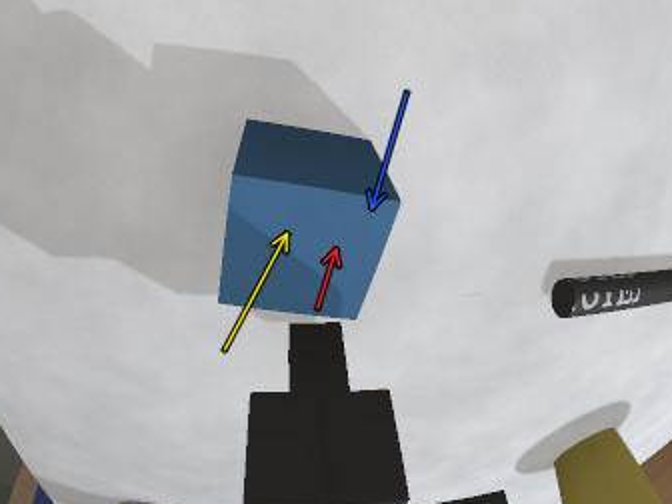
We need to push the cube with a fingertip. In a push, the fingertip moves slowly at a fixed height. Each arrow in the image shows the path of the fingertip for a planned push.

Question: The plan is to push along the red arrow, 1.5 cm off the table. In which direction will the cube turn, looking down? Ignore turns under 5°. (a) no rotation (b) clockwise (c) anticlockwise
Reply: c

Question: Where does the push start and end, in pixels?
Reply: From (317, 308) to (336, 249)
